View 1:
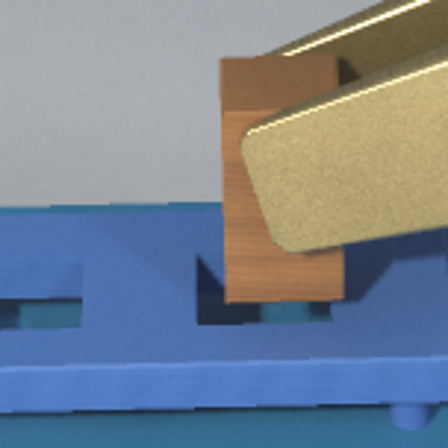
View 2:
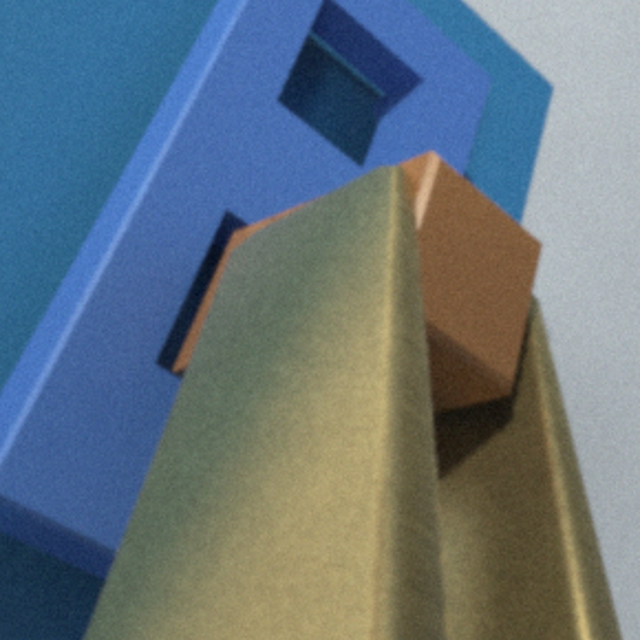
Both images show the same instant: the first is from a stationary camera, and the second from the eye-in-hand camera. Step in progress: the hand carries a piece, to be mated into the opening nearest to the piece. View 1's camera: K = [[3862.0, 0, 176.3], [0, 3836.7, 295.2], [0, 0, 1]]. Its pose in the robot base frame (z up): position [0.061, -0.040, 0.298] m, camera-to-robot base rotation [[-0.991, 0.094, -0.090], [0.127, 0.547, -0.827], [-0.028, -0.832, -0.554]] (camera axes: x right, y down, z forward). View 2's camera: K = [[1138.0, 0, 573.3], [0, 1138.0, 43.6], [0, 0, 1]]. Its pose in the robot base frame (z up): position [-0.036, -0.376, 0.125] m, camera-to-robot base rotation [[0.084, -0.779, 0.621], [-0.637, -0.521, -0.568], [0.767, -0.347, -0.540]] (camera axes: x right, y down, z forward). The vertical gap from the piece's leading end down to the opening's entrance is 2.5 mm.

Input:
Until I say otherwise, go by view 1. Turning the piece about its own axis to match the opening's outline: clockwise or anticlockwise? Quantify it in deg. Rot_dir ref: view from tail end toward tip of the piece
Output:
0°
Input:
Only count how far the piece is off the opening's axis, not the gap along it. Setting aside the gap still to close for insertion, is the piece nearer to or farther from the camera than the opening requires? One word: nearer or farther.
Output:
nearer
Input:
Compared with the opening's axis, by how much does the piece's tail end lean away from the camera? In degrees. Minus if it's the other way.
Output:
+1
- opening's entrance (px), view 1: (263, 286)
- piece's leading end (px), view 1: (282, 273)
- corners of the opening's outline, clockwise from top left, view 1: (195, 251), (328, 248), (332, 322), (196, 325)
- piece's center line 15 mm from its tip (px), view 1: (281, 169)
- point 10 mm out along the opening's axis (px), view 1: (262, 218)
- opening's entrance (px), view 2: (260, 326)
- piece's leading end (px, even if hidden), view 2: (260, 339)
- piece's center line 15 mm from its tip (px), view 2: (371, 302)
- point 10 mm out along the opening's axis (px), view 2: (329, 302)
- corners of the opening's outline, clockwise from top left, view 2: (226, 208), (349, 296), (296, 448), (154, 363)
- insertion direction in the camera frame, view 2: [-0.77, 0.35, 0.54]
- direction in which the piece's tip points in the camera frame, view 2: [-0.77, 0.34, 0.53]
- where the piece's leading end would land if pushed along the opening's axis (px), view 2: (244, 344)
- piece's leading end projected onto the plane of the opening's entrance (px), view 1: (283, 290)
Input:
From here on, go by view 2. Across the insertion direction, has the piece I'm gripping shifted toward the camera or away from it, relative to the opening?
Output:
It has shifted toward the camera.
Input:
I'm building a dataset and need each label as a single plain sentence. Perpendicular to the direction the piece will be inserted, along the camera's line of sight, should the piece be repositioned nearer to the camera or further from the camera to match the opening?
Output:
It should be repositioned further from the camera.
